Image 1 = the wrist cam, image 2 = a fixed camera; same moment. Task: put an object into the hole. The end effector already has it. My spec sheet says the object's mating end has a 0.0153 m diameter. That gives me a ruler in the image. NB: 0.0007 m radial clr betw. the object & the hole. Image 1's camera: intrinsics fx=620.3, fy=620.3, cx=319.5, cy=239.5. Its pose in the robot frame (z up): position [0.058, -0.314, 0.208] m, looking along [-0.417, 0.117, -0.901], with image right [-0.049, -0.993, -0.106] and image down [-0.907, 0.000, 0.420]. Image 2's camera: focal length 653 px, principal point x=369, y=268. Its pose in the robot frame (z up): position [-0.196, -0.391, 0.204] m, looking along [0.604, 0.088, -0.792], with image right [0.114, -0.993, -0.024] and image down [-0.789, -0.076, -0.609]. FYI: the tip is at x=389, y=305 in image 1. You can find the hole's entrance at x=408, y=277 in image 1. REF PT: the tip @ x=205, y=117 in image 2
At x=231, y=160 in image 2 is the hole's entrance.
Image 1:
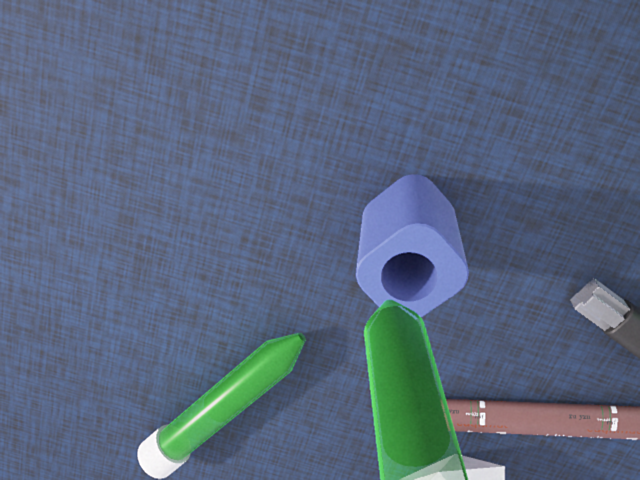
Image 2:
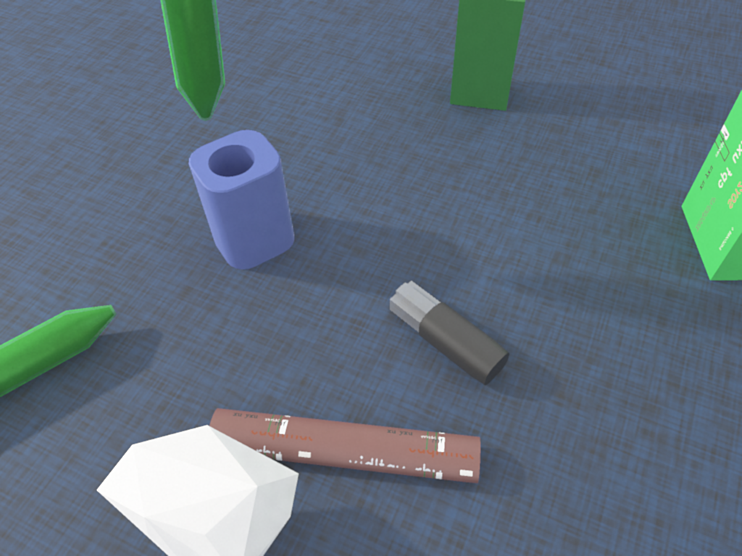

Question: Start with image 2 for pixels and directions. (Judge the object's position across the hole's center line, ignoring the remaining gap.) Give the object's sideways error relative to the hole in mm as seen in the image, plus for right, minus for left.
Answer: -4.6 mm

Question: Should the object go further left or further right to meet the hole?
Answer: right

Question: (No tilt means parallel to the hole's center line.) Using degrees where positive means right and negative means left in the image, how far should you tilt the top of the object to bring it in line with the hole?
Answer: -6°

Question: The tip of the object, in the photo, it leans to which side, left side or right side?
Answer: left

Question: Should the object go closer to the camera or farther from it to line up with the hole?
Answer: Closer

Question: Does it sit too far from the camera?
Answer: Yes.
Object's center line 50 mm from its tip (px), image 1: x=414, y=431
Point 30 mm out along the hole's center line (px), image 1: x=411, y=333
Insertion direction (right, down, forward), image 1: [0.11, -0.42, 0.90]
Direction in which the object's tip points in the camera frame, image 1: [0.00, -0.40, 0.92]
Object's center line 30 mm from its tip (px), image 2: x=194, y=37
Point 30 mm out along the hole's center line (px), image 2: x=213, y=91
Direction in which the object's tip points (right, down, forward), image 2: [-0.08, 0.61, 0.79]
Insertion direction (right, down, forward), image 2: [0.02, 0.61, 0.79]
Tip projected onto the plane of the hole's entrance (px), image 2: x=217, y=157
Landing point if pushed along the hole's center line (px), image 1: x=389, y=273

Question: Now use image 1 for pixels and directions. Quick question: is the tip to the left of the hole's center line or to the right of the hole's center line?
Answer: Left

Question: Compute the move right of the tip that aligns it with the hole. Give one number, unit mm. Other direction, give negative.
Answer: +5.6
